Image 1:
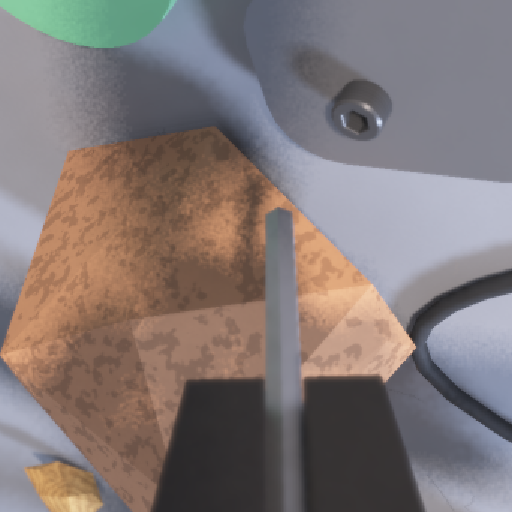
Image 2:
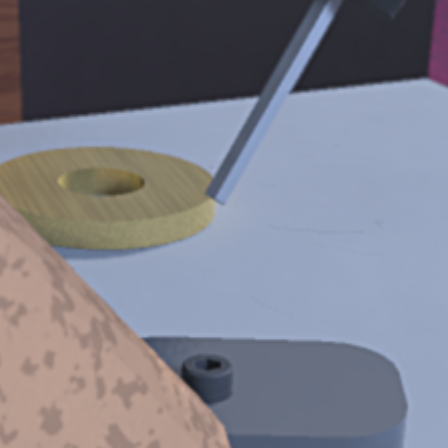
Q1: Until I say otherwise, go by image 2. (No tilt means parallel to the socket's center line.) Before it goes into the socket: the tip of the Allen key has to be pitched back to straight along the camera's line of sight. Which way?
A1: Away from the lens
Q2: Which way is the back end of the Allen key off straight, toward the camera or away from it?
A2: Away from the camera, by 16°.
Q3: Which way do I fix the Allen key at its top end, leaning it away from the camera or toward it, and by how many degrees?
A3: Toward the camera, 16°
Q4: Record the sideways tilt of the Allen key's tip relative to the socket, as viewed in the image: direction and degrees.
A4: Left, 28°
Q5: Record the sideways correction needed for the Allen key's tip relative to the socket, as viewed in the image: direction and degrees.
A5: Right, 28°
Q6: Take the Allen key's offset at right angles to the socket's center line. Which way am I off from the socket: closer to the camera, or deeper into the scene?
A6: Deeper into the scene.
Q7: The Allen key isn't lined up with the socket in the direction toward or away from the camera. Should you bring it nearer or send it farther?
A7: Nearer
